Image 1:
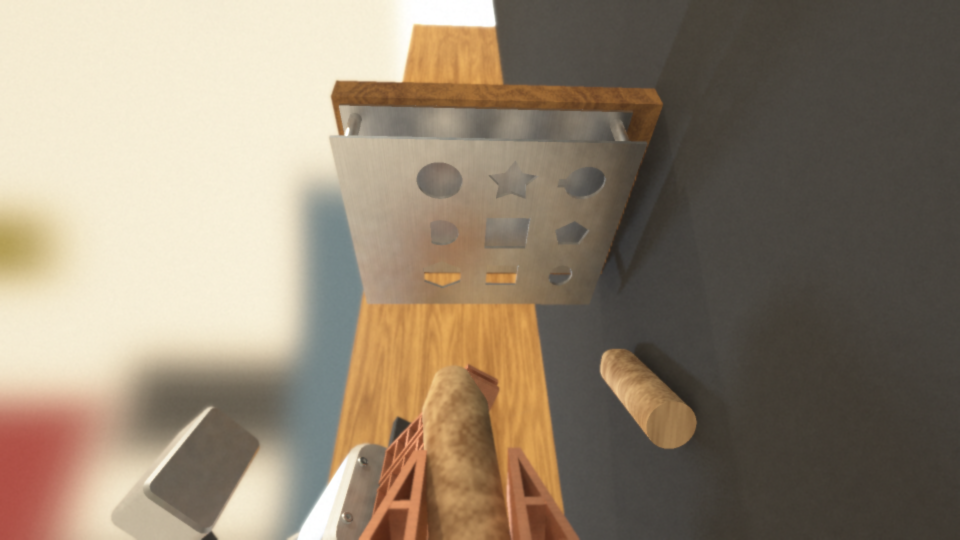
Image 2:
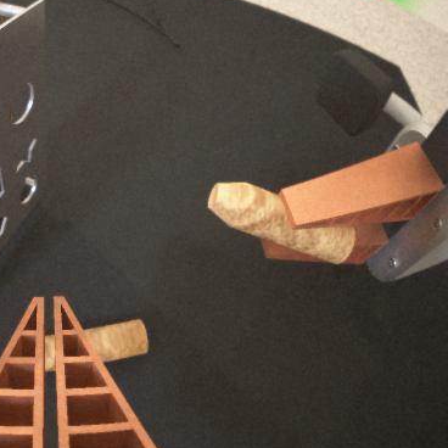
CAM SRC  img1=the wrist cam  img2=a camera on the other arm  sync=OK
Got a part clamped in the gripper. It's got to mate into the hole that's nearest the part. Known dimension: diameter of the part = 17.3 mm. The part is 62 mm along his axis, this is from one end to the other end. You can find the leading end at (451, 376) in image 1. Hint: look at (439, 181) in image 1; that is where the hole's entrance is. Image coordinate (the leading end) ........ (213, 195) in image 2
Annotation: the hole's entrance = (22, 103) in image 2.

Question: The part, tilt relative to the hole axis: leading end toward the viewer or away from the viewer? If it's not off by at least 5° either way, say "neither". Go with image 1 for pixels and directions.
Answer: Away
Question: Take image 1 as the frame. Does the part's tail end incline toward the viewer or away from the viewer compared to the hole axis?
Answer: Toward
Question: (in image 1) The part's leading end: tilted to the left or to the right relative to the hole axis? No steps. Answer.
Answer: Left
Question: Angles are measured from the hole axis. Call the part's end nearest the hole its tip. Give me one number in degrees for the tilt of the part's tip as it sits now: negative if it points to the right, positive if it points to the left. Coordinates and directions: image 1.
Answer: +6°
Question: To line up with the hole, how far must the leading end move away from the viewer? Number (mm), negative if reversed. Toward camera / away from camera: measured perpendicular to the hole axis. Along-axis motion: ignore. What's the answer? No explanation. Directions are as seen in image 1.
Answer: -2.1
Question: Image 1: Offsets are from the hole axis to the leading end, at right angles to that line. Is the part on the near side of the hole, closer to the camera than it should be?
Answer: No
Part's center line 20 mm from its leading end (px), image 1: (459, 442)
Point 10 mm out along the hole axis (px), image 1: (438, 198)
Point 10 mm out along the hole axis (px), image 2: (42, 111)
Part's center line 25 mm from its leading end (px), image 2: (270, 216)
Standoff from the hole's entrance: 83.1 mm
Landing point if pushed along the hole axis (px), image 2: (19, 116)
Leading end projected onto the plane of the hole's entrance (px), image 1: (453, 185)
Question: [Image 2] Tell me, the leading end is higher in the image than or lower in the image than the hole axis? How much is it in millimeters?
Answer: Lower, 5.5 mm
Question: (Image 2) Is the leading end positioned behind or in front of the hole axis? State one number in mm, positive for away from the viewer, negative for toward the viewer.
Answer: +2.5
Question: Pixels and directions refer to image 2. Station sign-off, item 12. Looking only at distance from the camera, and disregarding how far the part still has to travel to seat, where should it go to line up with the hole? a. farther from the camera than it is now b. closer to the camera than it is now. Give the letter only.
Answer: b
